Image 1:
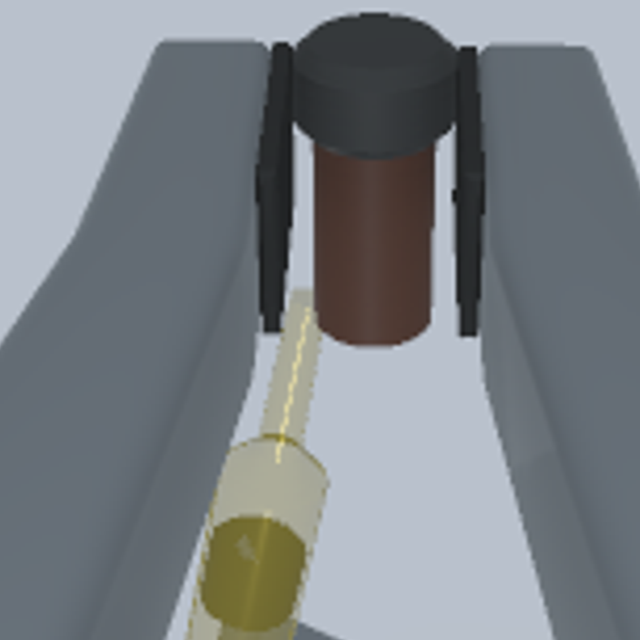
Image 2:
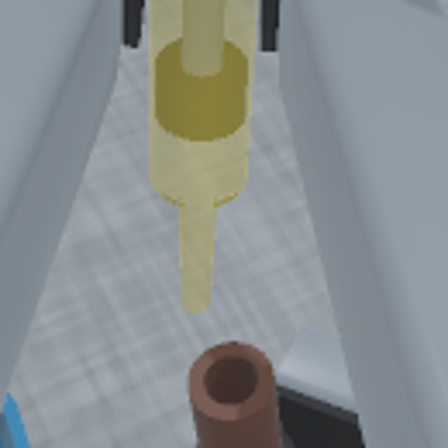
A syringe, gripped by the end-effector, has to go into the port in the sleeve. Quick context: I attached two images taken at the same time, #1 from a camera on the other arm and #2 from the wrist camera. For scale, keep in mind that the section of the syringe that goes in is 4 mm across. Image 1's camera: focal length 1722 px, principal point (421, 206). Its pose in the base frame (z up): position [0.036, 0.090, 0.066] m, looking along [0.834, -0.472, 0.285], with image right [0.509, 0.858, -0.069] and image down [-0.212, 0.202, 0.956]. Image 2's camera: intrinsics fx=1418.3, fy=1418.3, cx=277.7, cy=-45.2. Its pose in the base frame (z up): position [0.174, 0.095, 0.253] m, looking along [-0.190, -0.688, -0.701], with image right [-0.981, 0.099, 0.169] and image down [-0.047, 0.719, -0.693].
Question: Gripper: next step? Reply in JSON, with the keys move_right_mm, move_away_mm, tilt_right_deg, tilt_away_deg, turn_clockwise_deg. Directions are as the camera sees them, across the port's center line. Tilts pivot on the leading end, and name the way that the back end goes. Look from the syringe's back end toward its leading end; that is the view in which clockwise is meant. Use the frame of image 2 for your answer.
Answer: {"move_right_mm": 2.5, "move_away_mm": -8.5, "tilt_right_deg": -8, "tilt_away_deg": -8, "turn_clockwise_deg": 0}
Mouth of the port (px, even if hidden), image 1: (373, 314)
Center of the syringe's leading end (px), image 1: (309, 297)
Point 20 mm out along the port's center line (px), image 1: (371, 510)
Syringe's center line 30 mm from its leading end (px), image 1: (253, 572)
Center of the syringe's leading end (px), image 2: (195, 302)
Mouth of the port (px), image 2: (231, 380)
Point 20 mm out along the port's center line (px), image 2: (214, 269)
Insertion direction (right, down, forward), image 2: [0.06, 0.74, 0.67]
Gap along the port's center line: 2.9 mm
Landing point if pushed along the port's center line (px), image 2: (197, 317)
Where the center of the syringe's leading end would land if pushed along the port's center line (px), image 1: (309, 268)

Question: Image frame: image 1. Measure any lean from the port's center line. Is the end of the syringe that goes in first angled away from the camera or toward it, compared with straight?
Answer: away

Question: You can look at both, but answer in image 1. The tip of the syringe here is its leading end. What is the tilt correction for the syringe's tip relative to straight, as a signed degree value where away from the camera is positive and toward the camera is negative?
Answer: -1.5°

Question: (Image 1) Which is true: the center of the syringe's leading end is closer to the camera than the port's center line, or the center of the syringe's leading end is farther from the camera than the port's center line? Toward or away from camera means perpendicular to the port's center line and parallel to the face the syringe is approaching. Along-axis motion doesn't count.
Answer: Farther

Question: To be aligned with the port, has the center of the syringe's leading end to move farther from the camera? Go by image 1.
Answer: No
